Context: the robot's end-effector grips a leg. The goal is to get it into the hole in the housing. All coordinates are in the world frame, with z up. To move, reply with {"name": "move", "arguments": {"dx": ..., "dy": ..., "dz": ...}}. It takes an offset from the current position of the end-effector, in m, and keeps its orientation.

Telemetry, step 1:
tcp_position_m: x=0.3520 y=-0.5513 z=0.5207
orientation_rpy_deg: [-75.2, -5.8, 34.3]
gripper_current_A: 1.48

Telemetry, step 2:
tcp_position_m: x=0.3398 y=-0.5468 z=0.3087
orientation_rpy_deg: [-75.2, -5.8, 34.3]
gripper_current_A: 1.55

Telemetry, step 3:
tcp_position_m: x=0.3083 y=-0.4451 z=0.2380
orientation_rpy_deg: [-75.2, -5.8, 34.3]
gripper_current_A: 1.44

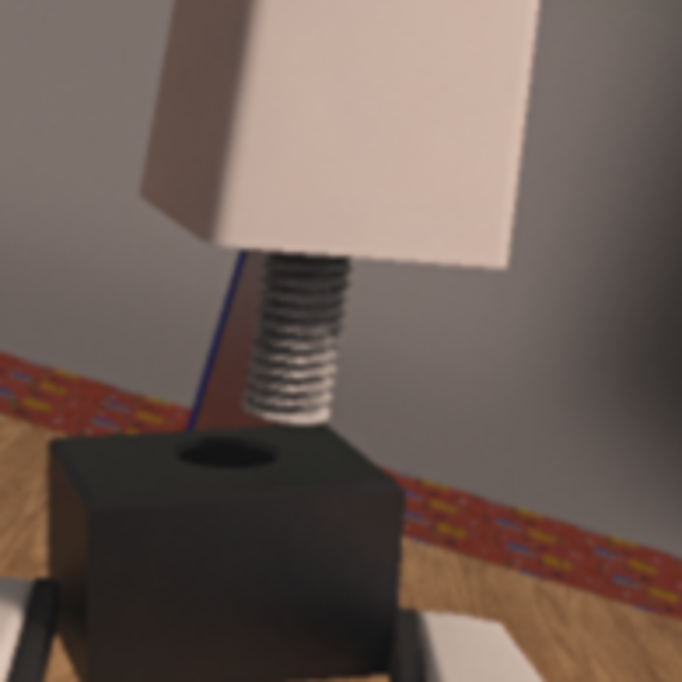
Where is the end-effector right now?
x=0.3083 y=-0.4451 z=0.2380

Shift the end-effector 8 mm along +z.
{"name": "move", "arguments": {"dx": 0.0000, "dy": 0.0000, "dz": 0.0080}}
